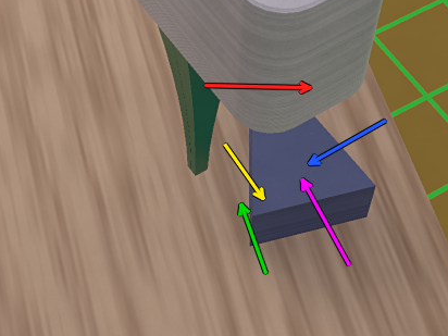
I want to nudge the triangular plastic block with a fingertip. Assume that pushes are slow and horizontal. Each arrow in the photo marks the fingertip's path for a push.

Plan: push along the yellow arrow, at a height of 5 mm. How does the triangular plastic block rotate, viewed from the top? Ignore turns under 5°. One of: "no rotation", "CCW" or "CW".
CCW
